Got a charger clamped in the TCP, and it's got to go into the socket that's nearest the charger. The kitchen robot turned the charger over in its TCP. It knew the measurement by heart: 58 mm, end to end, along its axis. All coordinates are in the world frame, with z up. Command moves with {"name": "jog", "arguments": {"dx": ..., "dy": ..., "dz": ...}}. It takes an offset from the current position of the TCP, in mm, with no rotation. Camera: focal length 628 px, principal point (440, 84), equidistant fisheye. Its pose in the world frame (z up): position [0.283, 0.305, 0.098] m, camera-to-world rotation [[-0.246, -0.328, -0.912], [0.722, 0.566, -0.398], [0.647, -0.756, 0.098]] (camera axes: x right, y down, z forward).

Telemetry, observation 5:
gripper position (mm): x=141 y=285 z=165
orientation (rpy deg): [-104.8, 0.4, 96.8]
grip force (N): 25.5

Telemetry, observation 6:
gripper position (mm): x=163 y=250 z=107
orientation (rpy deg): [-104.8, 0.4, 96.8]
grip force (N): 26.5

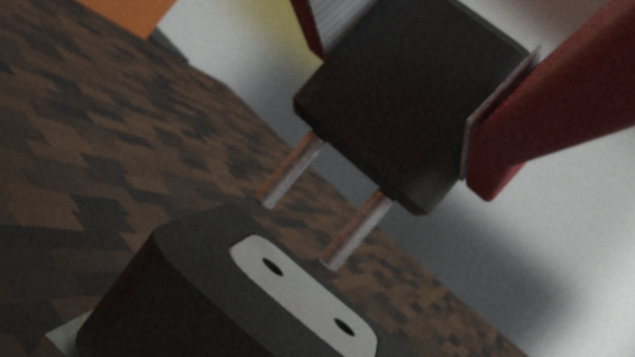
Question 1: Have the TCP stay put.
{"name": "jog", "arguments": {"dx": 0, "dy": 0, "dz": 0}}

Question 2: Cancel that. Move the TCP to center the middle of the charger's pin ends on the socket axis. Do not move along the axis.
{"name": "jog", "arguments": {"dx": -3, "dy": 10, "dz": 0}}

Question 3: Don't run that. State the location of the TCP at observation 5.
x=141 y=285 z=165
